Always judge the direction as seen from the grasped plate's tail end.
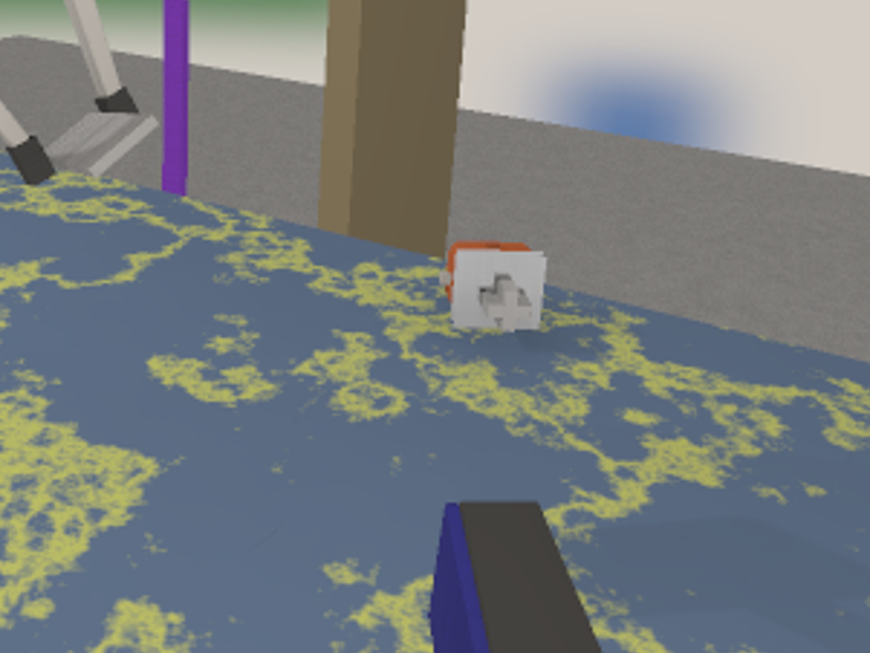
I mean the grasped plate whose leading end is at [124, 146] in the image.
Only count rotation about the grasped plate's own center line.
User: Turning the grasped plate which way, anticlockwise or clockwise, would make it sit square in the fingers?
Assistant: anticlockwise
